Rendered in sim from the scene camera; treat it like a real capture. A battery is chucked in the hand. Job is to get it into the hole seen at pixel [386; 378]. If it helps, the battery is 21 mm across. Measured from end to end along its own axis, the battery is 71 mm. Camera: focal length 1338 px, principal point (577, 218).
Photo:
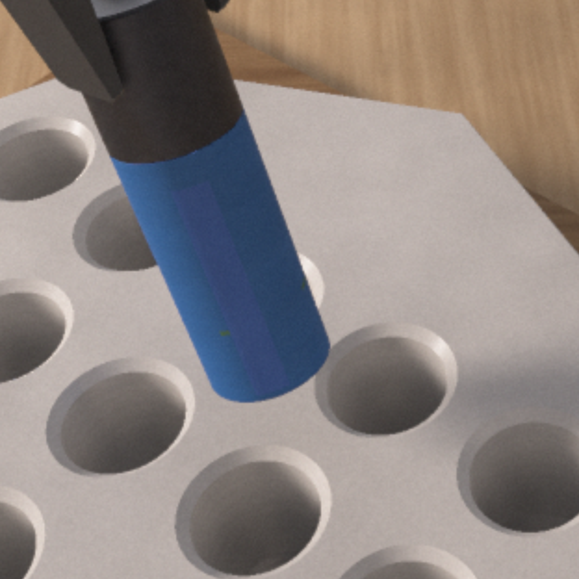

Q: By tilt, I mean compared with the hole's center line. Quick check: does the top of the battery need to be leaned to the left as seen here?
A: No.
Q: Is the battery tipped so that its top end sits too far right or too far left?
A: left
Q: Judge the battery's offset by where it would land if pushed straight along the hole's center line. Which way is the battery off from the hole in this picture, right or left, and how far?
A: Left, 18.7 mm
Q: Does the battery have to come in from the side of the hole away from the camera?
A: No
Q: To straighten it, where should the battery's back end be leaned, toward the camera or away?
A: It should be leaned toward the camera.
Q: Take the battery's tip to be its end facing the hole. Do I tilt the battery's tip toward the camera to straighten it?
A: No.
